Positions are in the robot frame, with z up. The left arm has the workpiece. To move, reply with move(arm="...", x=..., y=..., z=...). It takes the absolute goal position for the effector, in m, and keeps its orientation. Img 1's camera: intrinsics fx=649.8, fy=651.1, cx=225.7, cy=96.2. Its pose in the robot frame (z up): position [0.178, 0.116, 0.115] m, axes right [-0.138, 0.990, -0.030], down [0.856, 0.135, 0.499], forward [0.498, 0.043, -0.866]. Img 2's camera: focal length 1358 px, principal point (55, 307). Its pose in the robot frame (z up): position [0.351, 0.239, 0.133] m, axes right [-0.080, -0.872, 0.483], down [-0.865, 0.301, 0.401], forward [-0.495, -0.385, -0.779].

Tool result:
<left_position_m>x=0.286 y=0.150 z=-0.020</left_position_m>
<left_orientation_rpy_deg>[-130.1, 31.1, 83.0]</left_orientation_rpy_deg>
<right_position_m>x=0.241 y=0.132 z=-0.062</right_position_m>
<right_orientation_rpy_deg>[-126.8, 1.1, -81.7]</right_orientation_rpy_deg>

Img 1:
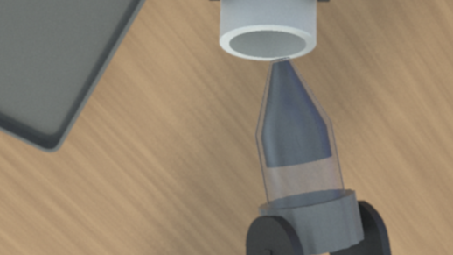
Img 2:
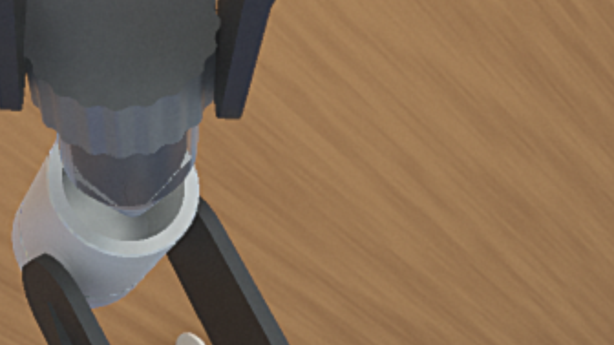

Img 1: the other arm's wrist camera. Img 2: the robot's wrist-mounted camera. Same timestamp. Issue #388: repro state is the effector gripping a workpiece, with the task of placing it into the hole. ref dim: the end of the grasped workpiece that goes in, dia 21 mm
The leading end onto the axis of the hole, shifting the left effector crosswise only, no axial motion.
move(arm="left", x=0.290, y=0.147, z=-0.024)

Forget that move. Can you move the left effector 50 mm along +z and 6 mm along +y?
move(arm="left", x=0.286, y=0.156, z=0.030)

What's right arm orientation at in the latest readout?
[-126.8, 1.1, -81.7]
